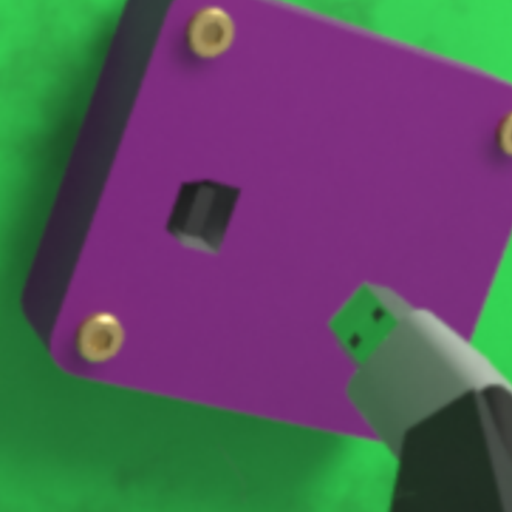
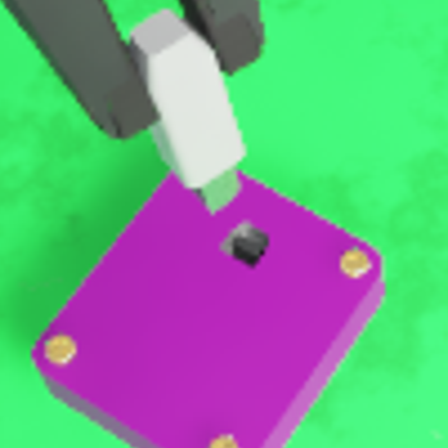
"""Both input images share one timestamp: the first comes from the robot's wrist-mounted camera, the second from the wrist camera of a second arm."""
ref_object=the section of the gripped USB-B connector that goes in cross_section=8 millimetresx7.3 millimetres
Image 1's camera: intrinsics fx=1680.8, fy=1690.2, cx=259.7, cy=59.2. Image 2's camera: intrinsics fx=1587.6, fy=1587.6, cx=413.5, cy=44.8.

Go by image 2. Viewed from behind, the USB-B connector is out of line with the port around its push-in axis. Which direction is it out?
Clockwise

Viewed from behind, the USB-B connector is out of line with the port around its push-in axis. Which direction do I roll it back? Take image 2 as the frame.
Counterclockwise

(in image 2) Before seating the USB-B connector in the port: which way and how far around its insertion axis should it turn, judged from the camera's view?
counterclockwise 20°

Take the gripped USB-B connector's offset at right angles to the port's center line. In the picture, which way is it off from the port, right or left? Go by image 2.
left

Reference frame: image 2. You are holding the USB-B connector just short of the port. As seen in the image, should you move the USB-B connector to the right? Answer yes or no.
Yes

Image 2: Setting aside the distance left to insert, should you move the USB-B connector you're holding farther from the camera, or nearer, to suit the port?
Farther

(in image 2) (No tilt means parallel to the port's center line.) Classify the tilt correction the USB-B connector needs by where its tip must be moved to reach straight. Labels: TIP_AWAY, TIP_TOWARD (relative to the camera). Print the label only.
TIP_AWAY

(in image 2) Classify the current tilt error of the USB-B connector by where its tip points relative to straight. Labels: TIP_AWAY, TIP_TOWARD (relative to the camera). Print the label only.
TIP_TOWARD

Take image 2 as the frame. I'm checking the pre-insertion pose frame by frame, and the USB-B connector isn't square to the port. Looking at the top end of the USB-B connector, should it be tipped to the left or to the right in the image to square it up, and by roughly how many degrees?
To the right, about 4°
